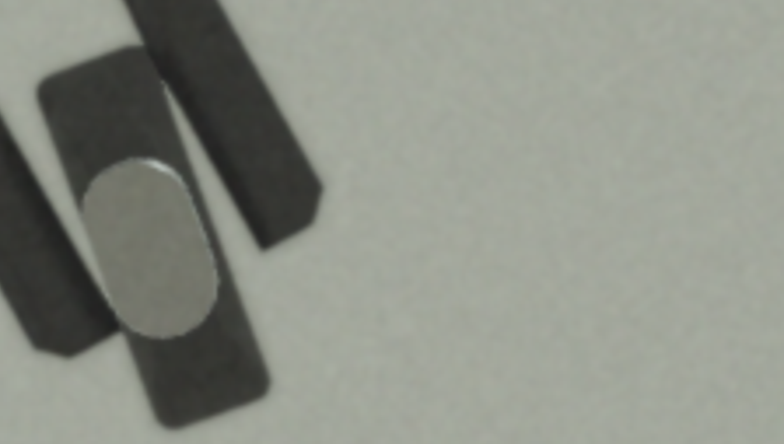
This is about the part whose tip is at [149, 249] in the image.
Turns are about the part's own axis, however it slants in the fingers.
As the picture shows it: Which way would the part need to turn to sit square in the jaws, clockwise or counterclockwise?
counterclockwise
